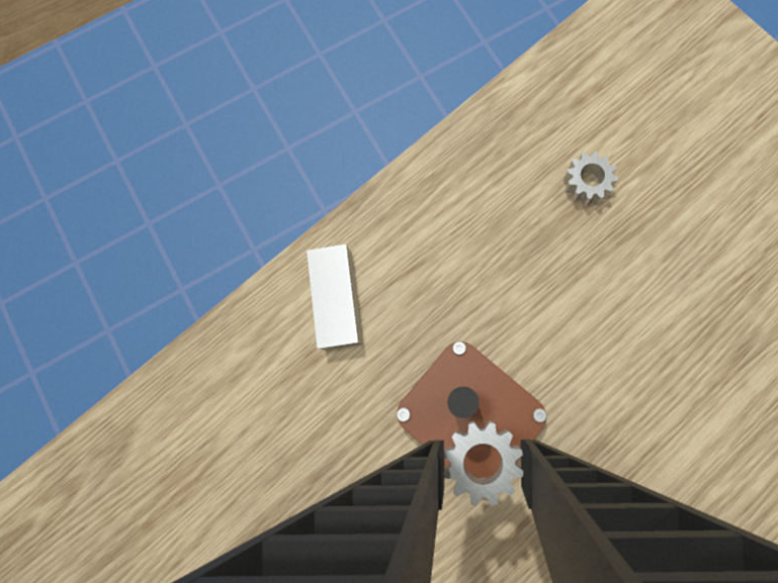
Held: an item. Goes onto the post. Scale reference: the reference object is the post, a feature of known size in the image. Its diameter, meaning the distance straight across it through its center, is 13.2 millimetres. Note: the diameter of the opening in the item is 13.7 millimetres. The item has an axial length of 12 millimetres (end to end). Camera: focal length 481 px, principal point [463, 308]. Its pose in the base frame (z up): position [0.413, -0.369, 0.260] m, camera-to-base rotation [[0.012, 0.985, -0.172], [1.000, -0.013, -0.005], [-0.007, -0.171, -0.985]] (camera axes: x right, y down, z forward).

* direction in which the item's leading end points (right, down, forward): [0.01, 0.17, 0.98]
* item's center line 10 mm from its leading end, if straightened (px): [483, 463]
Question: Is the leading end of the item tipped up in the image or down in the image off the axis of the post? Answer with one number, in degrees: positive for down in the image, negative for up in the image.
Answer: 0
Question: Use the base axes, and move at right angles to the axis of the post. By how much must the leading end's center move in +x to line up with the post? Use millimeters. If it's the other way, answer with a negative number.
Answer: -20.1
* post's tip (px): [463, 402]
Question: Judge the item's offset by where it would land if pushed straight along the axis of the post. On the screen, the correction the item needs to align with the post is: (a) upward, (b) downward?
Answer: (a) upward
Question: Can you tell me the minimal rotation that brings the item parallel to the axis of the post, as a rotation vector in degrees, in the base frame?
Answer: [0, 0, 0]
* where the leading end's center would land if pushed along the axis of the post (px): [480, 452]
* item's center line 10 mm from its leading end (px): [482, 463]
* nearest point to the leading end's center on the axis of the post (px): [462, 403]
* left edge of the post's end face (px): [447, 402]
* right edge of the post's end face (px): [478, 402]
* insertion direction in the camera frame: [0.01, 0.17, 0.99]
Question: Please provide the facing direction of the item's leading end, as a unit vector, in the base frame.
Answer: [0.00, 0.01, -1.00]
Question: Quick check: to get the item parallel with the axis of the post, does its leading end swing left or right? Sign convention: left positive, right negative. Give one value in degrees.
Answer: 0
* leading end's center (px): [482, 459]
